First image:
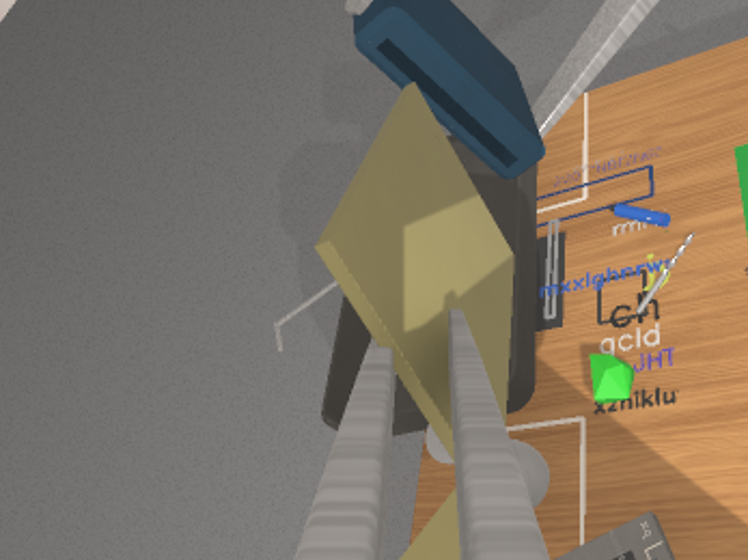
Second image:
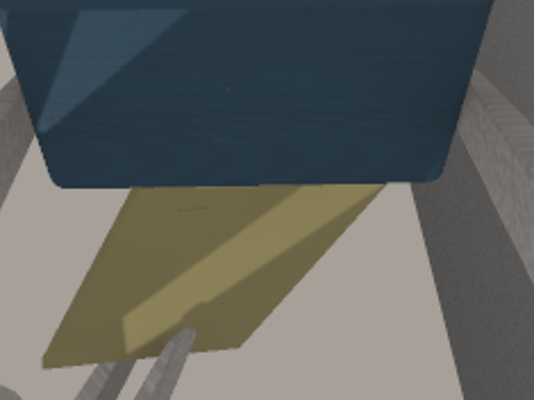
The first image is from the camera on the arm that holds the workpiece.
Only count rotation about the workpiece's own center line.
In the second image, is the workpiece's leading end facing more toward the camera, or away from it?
Toward

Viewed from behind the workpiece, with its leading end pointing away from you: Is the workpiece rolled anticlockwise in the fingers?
Yes
